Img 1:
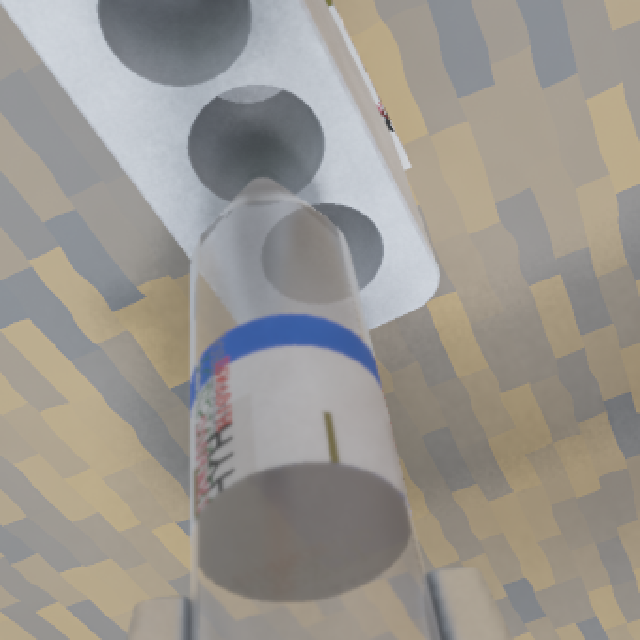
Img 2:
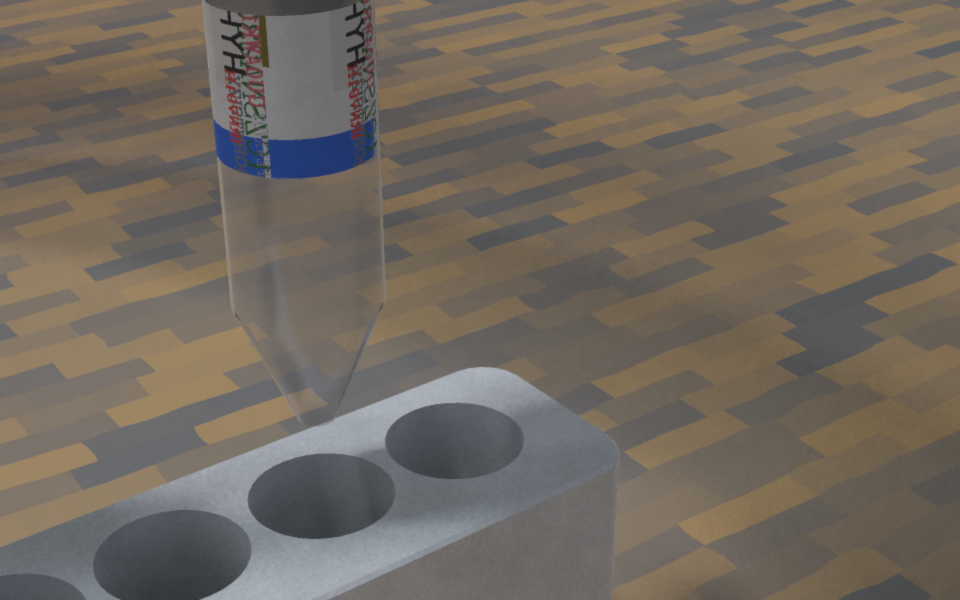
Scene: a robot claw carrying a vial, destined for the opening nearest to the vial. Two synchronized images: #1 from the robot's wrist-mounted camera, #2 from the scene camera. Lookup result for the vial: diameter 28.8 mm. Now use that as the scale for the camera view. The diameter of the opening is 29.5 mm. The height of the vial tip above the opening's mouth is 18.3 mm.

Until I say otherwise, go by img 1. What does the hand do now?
It's lined up and straight, so slide it straight in.
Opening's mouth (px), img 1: (256, 148)
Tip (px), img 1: (262, 193)
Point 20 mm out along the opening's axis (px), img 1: (263, 197)
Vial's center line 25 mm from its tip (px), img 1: (271, 266)
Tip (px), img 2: (316, 416)
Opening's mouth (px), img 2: (321, 494)
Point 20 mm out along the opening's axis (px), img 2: (316, 409)
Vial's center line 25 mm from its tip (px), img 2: (309, 303)
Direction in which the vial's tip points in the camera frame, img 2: [0.01, 0.88, 0.47]
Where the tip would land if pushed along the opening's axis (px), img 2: (321, 494)
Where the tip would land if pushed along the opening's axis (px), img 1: (257, 147)
